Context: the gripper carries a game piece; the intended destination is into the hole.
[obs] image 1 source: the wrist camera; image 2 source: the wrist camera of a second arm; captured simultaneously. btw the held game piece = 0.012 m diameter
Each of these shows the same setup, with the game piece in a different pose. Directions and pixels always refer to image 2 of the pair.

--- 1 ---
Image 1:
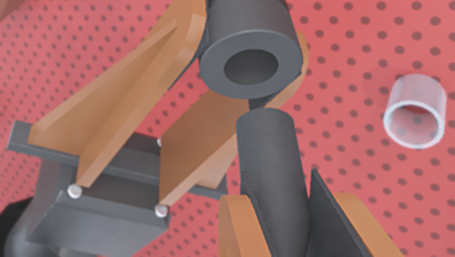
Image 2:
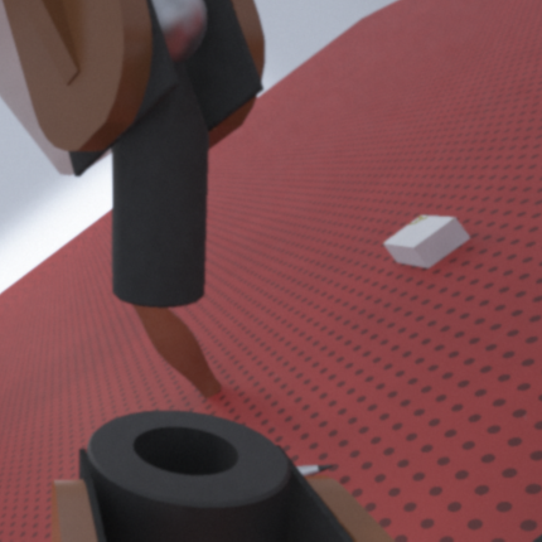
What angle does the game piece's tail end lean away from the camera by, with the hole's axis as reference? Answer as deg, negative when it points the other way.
-4
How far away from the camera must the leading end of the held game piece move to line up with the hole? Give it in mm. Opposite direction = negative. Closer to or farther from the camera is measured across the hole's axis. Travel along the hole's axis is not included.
-3.3
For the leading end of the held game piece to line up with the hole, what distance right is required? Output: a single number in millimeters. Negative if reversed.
3.8
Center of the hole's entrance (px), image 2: (184, 449)
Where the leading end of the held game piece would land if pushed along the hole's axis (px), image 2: (155, 435)

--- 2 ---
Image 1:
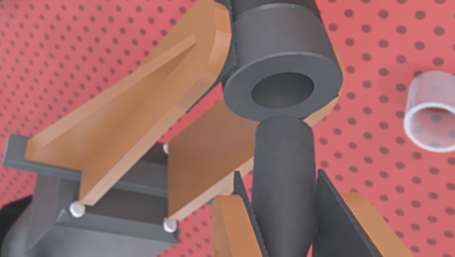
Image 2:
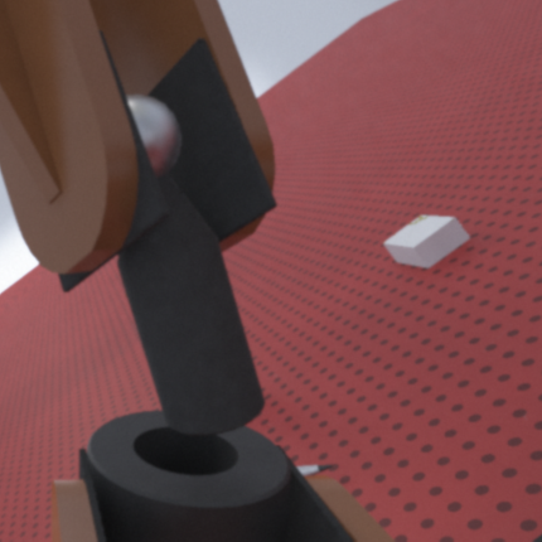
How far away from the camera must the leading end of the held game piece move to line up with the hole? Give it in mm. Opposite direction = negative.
3.9
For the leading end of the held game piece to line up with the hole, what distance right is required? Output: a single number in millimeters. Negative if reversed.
-3.5
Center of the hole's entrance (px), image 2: (184, 449)
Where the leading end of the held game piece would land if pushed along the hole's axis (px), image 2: (213, 467)

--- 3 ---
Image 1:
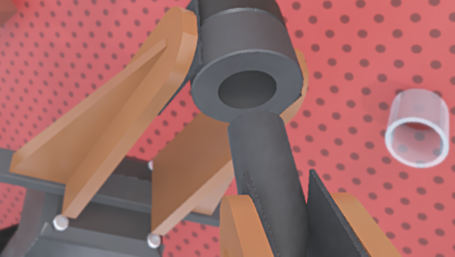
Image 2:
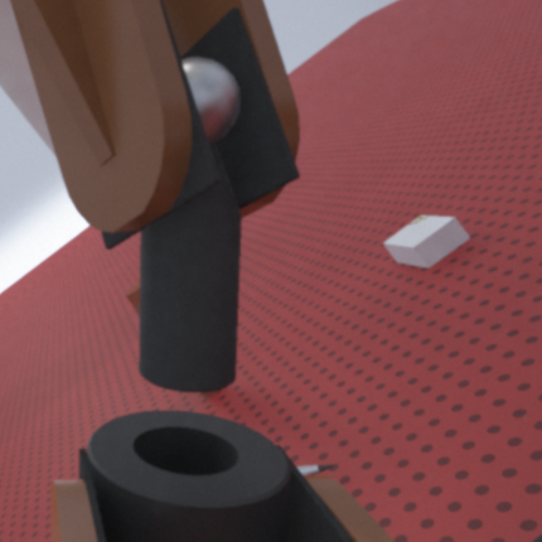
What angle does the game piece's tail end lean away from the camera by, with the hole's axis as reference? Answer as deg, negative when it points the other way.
0
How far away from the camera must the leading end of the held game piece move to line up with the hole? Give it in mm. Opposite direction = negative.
0.0
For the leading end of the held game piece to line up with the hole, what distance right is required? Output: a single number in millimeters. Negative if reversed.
0.0
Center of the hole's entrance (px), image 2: (184, 449)
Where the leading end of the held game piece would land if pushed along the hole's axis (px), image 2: (184, 449)

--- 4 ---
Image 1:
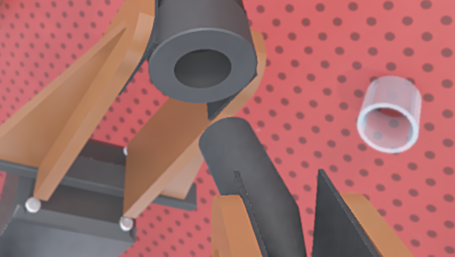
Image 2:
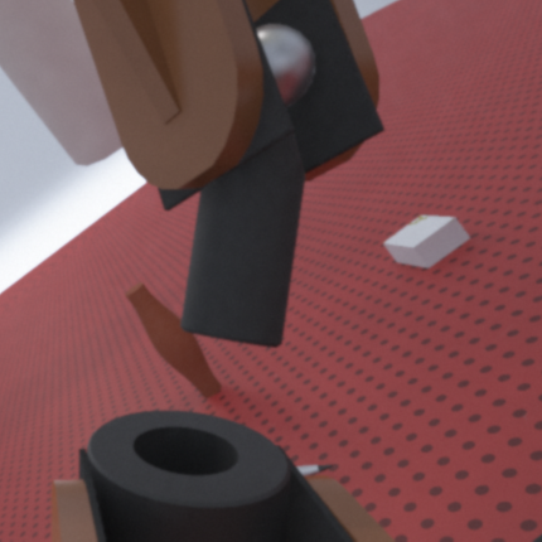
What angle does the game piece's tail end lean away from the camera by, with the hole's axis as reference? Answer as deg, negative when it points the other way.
14
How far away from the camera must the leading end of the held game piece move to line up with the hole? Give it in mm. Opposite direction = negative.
0.6
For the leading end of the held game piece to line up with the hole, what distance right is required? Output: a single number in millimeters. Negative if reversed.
-5.0
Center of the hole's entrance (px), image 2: (184, 449)
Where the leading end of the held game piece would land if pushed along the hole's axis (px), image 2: (225, 456)

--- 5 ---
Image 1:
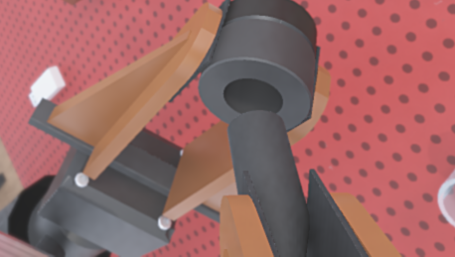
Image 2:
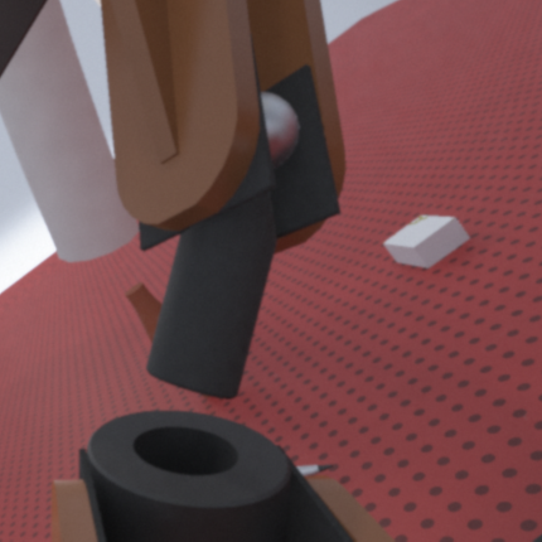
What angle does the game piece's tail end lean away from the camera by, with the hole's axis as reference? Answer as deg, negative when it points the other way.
13
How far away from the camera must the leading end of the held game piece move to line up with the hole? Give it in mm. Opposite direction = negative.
-1.9
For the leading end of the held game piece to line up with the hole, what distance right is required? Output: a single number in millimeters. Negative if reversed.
-0.5
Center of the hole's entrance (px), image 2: (184, 449)
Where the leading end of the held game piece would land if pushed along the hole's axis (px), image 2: (188, 443)
